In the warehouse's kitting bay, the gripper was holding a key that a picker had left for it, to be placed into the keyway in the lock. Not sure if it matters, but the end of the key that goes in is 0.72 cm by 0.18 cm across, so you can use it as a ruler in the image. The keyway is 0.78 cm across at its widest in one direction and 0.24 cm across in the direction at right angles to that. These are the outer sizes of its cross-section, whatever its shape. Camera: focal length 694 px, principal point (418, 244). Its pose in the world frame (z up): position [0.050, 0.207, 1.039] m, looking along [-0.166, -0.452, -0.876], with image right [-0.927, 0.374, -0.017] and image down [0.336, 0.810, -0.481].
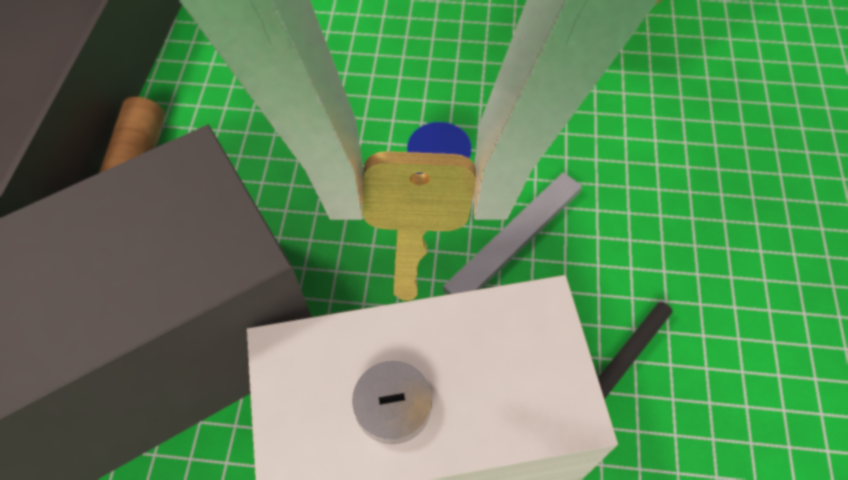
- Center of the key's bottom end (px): (407, 297)
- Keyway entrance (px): (391, 398)
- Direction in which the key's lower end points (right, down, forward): [-0.06, 0.55, 0.84]
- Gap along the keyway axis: 39.3 mm
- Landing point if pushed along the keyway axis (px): (411, 350)
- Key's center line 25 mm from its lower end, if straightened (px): (404, 250)
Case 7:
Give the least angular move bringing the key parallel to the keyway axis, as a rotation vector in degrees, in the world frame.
[-2, 6, 0]
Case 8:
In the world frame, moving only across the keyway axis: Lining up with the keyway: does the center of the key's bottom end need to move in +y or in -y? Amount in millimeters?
11.6 mm +y
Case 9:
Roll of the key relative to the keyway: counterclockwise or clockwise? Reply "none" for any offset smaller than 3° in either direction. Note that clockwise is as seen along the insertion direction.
Clockwise
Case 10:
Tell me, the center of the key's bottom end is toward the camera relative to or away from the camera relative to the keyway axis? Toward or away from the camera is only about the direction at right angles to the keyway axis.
Away
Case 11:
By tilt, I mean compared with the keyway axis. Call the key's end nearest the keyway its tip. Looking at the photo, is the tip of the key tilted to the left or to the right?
To the left.
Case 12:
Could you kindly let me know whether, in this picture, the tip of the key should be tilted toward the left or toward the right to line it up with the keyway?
The tip should be tilted toward the right.
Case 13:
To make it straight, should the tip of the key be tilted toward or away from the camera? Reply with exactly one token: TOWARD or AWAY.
AWAY
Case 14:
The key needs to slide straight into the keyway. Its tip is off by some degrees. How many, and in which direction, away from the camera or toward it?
4 degrees, toward the camera.
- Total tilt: 6°
